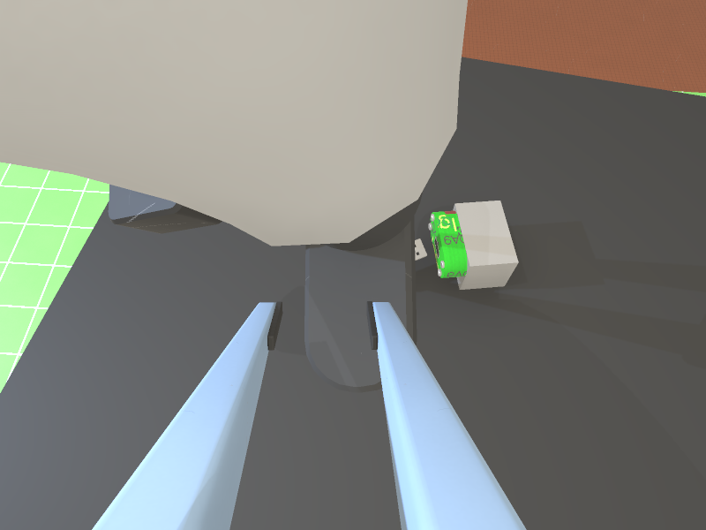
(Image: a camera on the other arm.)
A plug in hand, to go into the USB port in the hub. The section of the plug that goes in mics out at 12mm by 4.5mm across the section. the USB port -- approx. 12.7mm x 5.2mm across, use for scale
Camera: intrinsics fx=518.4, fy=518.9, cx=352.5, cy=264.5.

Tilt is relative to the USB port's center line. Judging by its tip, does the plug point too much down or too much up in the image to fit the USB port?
up
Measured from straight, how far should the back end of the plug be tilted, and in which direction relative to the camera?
10°, away from the camera
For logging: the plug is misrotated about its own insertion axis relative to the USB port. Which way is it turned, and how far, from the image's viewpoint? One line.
clockwise 20 degrees
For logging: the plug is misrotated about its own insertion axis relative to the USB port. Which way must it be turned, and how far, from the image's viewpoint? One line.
counterclockwise 20 degrees
